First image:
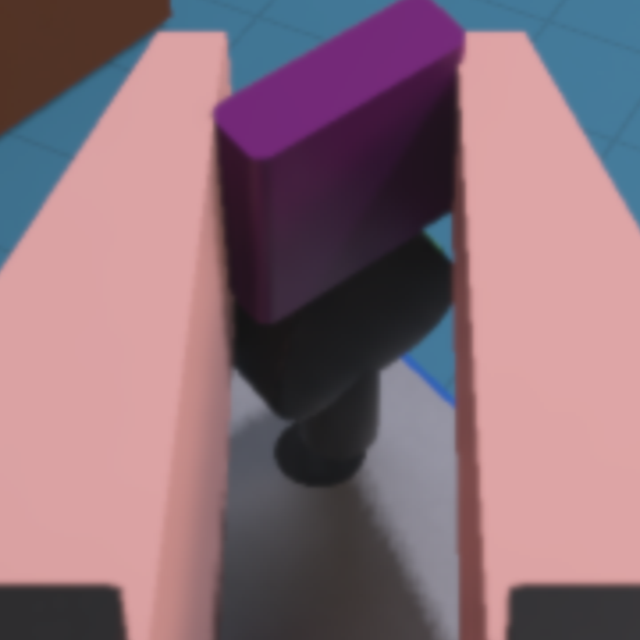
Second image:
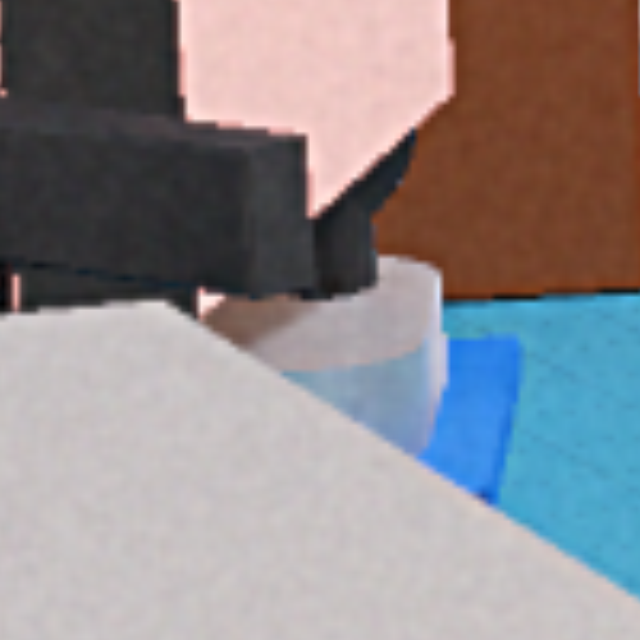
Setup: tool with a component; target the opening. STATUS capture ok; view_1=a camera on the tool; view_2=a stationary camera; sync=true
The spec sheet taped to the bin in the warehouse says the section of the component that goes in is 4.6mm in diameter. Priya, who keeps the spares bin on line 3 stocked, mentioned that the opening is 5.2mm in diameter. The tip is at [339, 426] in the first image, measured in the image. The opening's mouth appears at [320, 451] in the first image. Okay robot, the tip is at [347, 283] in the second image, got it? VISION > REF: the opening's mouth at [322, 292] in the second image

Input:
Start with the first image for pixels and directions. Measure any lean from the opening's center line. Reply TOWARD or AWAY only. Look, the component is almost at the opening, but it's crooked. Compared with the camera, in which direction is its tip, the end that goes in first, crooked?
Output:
AWAY

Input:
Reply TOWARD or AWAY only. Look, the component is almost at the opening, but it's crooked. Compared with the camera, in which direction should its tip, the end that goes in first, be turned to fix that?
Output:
TOWARD

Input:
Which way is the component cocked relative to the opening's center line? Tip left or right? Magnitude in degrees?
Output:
1° left

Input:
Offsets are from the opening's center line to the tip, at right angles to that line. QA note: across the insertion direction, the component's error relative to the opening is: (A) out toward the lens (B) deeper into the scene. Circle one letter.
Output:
B

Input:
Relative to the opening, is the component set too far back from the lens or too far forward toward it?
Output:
Too far back from the lens, 1.4 mm.
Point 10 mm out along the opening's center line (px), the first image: [316, 331]
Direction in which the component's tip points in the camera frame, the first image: [-0.02, 0.64, 0.77]
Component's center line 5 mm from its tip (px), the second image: [338, 216]
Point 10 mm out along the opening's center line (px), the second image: [316, 151]
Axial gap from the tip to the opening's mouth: 0.5 mm
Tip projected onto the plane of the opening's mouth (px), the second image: [347, 290]
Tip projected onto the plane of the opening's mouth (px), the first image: [339, 432]

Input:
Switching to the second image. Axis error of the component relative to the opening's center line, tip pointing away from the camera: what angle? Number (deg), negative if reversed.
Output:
+7
